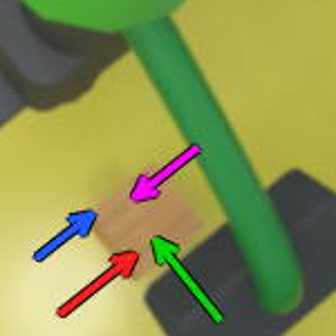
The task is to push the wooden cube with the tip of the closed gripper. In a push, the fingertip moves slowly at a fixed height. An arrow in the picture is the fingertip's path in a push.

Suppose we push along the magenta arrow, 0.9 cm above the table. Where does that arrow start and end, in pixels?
From (196, 148) to (135, 196)

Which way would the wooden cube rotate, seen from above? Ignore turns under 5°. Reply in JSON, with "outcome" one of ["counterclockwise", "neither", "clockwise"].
{"outcome": "counterclockwise"}
